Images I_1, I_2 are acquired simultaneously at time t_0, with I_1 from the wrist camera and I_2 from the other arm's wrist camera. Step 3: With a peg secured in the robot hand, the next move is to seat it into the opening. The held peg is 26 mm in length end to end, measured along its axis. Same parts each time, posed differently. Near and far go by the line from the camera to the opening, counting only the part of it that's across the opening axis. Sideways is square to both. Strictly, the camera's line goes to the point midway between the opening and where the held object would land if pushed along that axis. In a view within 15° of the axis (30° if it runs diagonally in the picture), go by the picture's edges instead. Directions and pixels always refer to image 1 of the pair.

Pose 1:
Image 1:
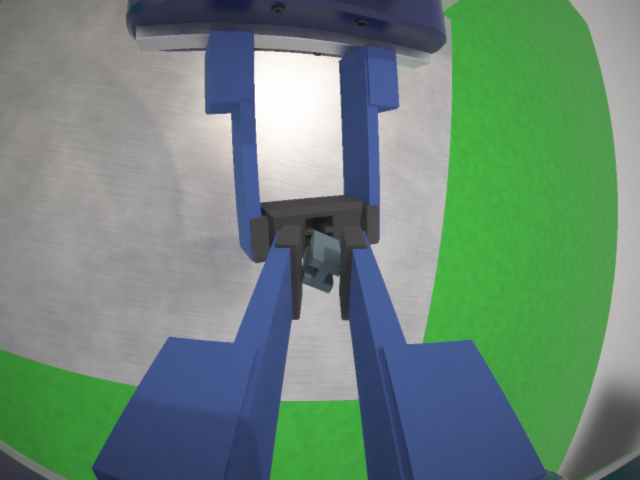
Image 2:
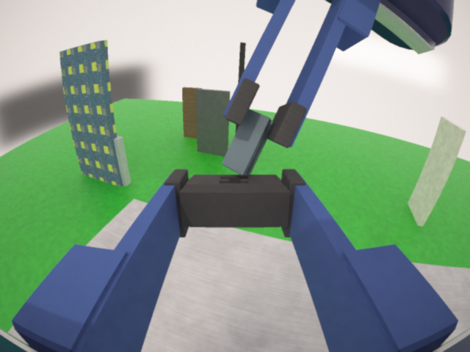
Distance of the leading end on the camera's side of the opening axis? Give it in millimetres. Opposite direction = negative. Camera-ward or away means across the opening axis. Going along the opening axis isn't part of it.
-3
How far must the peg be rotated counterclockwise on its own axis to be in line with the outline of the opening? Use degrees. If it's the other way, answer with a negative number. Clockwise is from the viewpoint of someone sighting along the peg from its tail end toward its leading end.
24
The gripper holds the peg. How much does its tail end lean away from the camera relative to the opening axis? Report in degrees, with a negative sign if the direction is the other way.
-19
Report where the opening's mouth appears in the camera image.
(319, 231)

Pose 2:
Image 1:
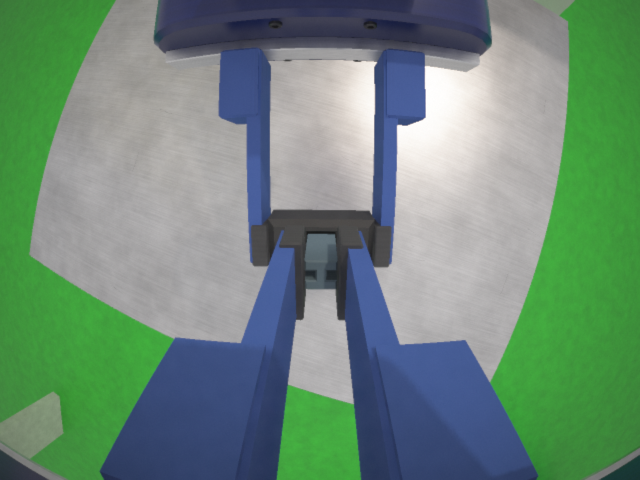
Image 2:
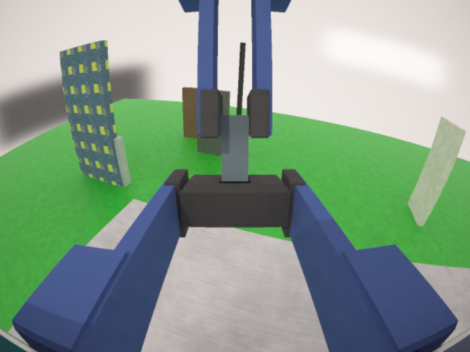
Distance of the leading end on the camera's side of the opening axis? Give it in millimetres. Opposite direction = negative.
0
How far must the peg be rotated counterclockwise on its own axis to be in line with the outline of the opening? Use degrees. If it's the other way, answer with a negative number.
0
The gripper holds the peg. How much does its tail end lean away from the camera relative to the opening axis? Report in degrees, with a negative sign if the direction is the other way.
0
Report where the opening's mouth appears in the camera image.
(321, 246)

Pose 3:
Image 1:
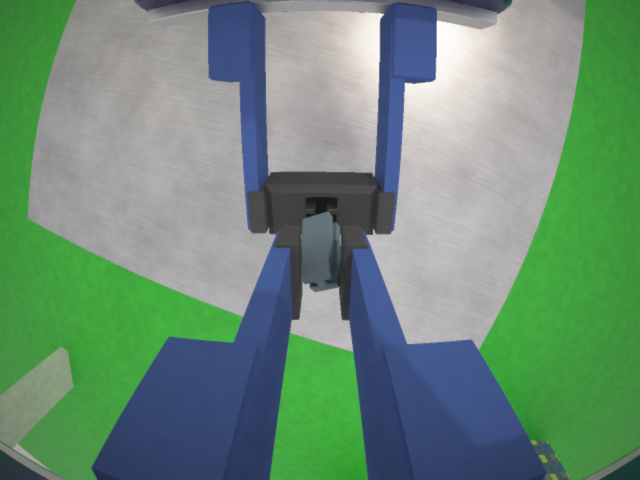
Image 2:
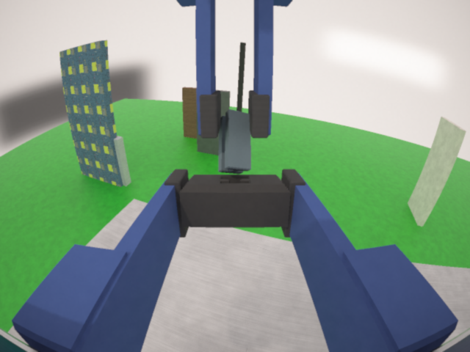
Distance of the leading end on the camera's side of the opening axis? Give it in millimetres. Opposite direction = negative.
-3
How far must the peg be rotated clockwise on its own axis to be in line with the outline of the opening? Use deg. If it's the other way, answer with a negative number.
26
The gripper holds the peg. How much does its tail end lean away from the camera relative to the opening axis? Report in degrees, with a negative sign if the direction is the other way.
24
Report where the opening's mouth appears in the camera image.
(321, 212)
